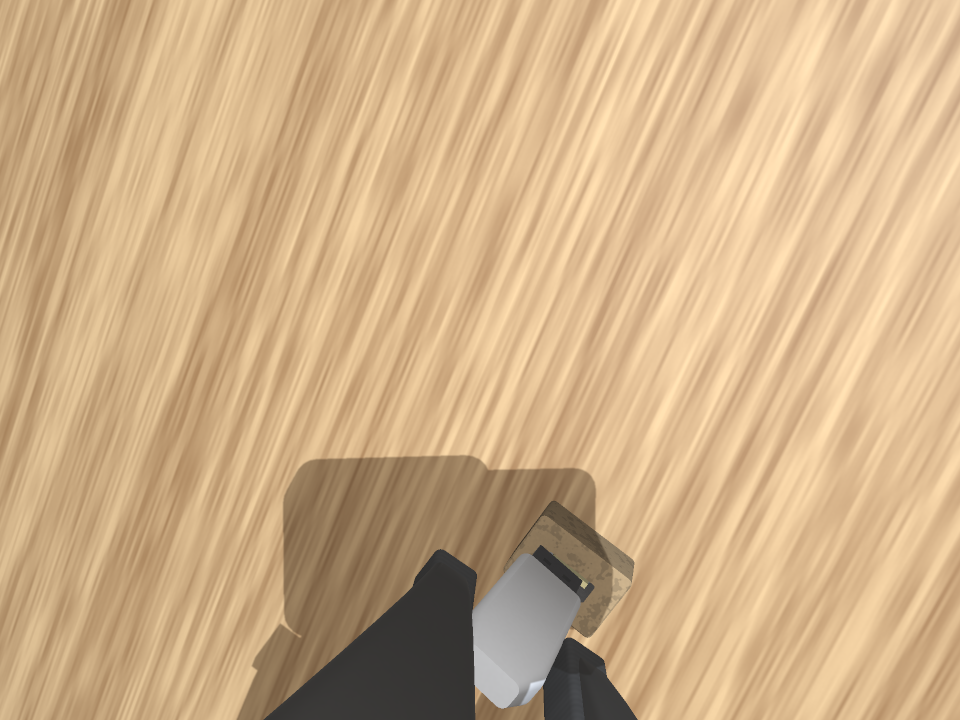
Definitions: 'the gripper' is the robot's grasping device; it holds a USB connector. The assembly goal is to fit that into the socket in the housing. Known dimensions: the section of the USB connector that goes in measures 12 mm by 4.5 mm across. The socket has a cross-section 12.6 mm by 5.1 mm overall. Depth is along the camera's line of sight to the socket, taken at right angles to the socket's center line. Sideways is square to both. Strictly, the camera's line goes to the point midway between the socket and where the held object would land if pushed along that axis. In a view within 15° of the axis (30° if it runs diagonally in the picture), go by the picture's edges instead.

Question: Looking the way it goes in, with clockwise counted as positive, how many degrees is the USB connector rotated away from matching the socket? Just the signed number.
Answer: +2
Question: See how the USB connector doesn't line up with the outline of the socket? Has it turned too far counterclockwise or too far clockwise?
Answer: clockwise
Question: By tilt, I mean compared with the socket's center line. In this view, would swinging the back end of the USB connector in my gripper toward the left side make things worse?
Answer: Yes
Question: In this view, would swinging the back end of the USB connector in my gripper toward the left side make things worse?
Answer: Yes
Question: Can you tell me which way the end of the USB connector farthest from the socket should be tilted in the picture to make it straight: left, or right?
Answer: Right
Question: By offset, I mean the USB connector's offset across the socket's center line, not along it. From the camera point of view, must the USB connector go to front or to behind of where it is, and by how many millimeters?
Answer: To behind, 0.8 mm
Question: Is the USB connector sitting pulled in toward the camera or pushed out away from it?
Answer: Pulled in toward the camera, 0.8 mm.
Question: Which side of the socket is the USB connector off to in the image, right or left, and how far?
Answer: Left, 2.6 mm
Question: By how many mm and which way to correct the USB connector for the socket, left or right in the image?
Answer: 2.6 mm right
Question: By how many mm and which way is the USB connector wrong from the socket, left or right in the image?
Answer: 2.6 mm left
